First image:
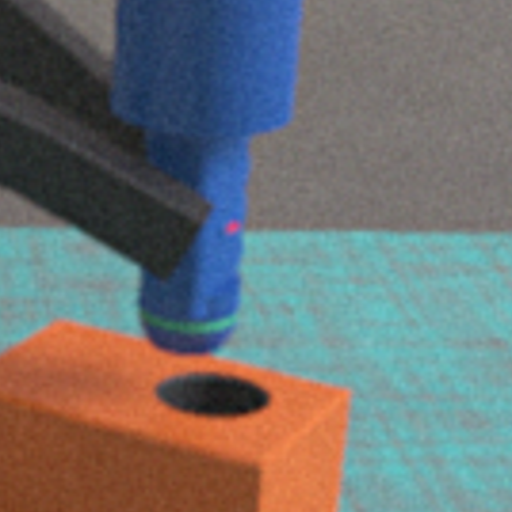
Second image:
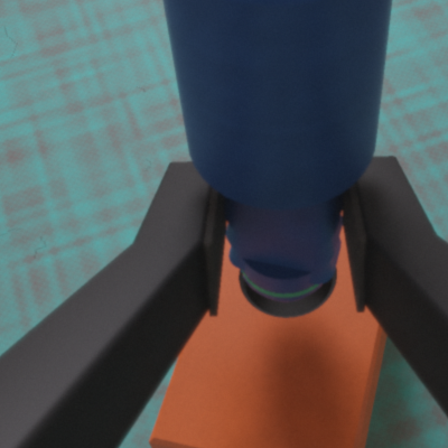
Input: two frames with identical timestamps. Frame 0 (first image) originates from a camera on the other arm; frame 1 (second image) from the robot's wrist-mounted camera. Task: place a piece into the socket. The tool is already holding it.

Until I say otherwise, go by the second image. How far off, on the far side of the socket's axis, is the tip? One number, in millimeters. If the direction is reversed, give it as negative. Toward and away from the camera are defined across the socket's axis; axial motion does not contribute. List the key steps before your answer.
The second image: tip at (285,273), socket at (287,274)
The first image: tip at (186,341), socket at (212,394)
Let g be the gap along the axis, d the offset away from the second image's camera, and s the offset to the right in the second image
s ≈ -0.3 mm
In the second image it looks 0.2 mm out along the axis: 0.52 g + 0.85 d = 0.2
In the first image it looks 8.1 mm out along the axis: 0.92 g - 0.03 d - 0.39 s = 8.1
Solving: g = 8.5 mm, d = -5.0 mm
So: -5.0
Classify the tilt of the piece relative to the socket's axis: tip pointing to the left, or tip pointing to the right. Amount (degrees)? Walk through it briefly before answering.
Tip at (285,273)
50 mm back along its center line: (280,70)
If it were straight, that would be at (266,71)
The difference has a component of 14.0 px to the right
At about 7.72 px/mm, that's 14.0 / 7.72 = 1.8 mm
Its rear end leans asin(1.8 / 50) = 2° that way, so its tip points to the left
So: left, 2°
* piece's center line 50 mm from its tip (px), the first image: (207,27)
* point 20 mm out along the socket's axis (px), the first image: (222,276)
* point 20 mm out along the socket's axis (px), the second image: (282,213)
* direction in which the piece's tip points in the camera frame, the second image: [0.01, 0.57, 0.82]
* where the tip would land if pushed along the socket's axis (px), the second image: (288,296)
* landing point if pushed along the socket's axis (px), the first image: (182,390)
